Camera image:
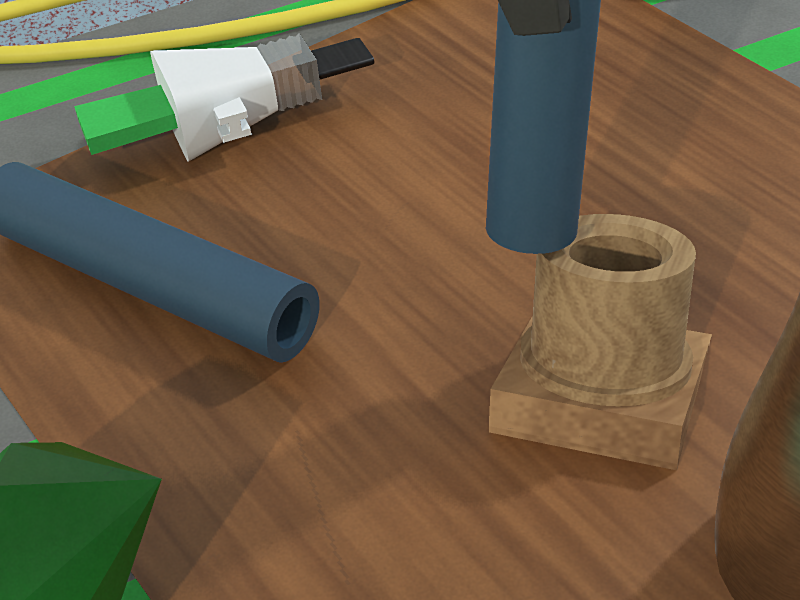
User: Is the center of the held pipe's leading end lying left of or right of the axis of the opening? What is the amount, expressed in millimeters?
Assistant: Left, 16.3 mm
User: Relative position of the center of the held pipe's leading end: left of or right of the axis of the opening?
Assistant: Left
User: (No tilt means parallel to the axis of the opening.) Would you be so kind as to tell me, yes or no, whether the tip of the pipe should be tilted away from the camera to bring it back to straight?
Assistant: No
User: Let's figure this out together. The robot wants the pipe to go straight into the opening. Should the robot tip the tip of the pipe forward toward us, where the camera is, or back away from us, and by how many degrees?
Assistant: Forward toward us, 7 degrees.
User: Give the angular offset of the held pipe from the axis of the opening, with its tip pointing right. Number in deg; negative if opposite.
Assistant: -1
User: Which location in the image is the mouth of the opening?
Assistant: (616, 246)
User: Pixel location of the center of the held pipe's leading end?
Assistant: (531, 228)
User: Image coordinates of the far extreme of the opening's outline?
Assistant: (616, 227)
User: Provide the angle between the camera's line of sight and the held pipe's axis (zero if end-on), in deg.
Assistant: 58 degrees
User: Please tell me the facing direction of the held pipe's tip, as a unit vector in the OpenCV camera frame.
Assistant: [-0.01, 0.81, 0.58]
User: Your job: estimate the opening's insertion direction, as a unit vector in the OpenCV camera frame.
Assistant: [-0.01, 0.88, 0.47]
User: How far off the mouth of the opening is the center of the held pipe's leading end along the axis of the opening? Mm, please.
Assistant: 2.7 mm
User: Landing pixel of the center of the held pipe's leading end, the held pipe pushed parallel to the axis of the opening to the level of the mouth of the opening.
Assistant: (530, 241)
